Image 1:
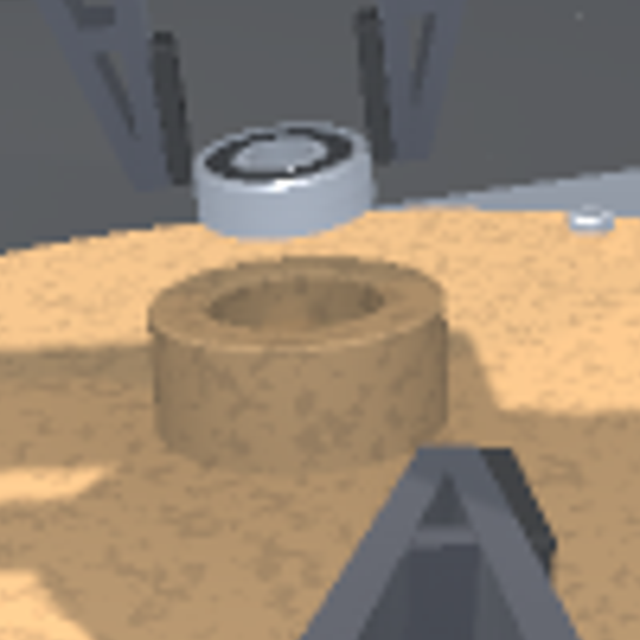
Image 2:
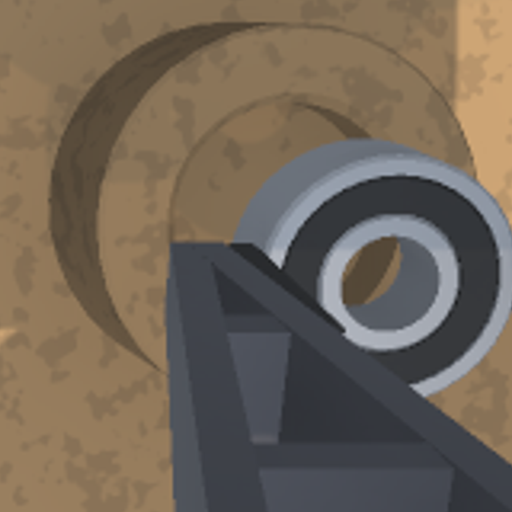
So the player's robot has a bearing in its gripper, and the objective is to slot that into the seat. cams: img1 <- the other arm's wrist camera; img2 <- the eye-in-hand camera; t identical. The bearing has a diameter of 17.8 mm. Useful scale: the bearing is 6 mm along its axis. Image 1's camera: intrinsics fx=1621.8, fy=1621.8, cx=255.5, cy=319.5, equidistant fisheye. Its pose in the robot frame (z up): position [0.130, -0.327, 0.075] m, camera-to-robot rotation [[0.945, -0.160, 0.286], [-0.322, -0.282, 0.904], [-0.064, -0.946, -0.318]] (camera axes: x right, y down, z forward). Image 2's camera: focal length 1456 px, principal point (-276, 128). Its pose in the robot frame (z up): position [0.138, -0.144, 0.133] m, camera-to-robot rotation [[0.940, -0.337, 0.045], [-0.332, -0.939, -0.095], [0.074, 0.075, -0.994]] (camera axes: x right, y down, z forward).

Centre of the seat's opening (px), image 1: (296, 297)
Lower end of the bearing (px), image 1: (286, 205)
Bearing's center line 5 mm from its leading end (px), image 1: (280, 158)
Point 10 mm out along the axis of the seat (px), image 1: (290, 204)
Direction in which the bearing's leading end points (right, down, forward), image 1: [0.12, 0.90, 0.42]
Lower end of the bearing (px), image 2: (353, 260)
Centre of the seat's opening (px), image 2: (293, 221)
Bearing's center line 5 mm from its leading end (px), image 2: (386, 281)
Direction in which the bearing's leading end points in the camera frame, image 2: [-0.02, -0.19, 0.98]
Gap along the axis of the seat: 10.3 mm
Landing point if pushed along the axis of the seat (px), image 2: (287, 239)
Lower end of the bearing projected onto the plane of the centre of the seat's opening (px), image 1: (292, 302)
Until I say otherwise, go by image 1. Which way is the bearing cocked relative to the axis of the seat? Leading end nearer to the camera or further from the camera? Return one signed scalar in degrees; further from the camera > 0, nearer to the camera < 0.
7
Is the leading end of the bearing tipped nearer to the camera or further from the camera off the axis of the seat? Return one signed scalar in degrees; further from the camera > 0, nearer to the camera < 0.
7
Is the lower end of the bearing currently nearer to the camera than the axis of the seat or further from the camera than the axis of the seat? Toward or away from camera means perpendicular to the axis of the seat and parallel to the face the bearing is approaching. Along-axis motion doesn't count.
Nearer
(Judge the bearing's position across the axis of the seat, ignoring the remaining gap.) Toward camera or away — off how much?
1.4 mm toward the camera.
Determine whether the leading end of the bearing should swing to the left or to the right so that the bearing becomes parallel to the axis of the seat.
Left
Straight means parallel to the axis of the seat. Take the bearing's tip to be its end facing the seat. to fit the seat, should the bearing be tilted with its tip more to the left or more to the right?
left
